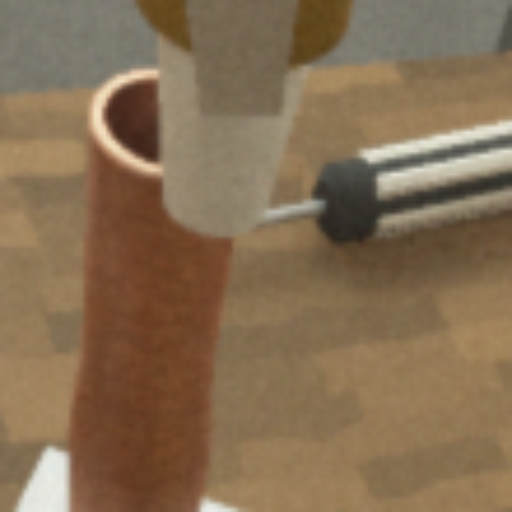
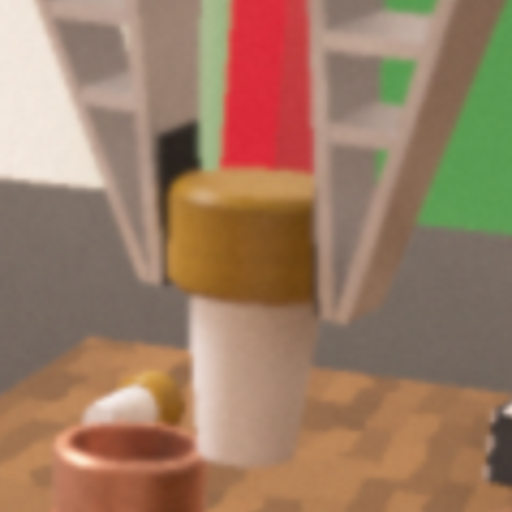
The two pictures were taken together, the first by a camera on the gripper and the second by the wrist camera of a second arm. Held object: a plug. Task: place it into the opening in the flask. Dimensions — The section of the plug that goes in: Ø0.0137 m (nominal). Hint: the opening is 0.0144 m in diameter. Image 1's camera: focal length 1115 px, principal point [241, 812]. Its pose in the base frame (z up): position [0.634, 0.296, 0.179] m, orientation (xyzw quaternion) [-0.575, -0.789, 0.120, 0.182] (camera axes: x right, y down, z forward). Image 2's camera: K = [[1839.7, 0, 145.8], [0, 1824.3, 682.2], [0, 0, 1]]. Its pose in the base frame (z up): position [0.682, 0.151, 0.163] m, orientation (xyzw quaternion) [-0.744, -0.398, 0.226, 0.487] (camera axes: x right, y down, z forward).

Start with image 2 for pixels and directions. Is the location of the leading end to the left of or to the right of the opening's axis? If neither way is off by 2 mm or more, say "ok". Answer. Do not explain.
right
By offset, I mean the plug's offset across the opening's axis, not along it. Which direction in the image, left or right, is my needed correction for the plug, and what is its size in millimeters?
Left, 12.7 mm
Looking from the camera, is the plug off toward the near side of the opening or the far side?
Near side
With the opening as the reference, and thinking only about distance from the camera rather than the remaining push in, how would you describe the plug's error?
Closer to the camera than the target
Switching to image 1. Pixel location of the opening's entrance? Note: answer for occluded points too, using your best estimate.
[170, 121]
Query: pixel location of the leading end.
[214, 200]
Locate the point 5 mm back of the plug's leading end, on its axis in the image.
[220, 154]
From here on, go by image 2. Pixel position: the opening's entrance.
[132, 443]
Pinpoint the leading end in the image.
[246, 451]
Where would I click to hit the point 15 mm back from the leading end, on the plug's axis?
[254, 318]
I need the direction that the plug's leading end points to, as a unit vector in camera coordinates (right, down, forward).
[-0.04, 0.90, 0.42]
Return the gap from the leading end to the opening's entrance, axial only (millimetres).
0.9
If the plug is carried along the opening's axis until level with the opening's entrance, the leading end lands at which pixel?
[245, 459]
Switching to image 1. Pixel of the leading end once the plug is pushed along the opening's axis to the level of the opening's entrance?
[213, 208]
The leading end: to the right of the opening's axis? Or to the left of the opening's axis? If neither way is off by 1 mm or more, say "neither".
right
